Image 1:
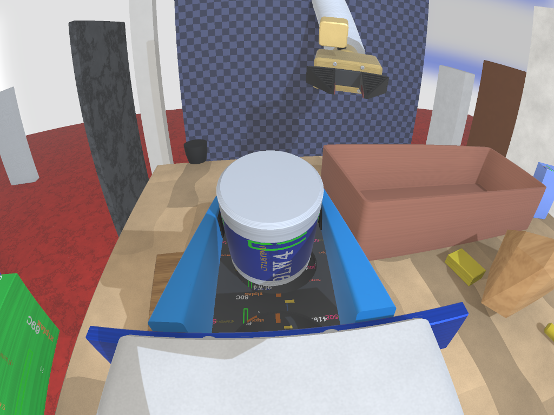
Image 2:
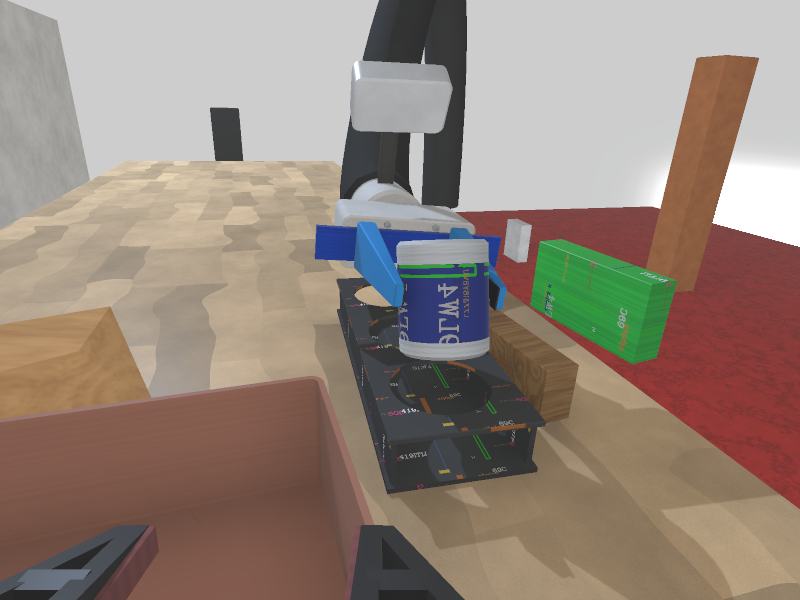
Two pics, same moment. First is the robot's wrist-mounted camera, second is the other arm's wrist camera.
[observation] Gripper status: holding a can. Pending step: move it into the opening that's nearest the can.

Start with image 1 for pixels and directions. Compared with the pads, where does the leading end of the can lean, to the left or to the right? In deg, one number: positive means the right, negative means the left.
-4
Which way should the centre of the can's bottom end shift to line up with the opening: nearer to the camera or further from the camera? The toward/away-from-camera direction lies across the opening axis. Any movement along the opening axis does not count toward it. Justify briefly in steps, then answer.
Image 1: leading end at [270, 251], opening at [275, 261]
Image 2: leading end at [444, 351], opening at [440, 384]
Let g be the gap along the axis, d the offset away from image 1's camera, and s the offset to the right in image 1
s ≈ -2.9 mm
In image 1 it looks 6.7 mm out along the axis: 0.71 g + 0.7 d + 0.01 s = 6.7
In image 2 it looks 17.9 mm out along the axis: 0.85 g - 0.5 d - 0.16 s = 17.9
Solving: g = 16.4 mm, d = -7.0 mm
So: Further
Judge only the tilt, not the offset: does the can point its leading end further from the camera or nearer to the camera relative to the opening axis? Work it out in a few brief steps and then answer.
If it were straight, the can would be seen about 48° from end-on
It's seen about 31° from end-on
Its top leans 48 - 31 = 17° nearer to the camera, so its leading end points further from the camera
So: Further
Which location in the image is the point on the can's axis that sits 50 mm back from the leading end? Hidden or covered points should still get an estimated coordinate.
[270, 197]
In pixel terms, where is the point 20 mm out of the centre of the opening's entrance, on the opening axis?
[275, 238]
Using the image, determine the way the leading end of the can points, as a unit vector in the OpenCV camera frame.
[-0.01, 0.63, 0.77]
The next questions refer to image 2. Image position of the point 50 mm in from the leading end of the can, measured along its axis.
[442, 259]
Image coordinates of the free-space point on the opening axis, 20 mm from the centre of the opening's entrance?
[443, 352]
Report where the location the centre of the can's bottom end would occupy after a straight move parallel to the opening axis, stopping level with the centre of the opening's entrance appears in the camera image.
[442, 377]
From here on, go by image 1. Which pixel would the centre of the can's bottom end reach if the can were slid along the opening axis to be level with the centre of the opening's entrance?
[271, 269]
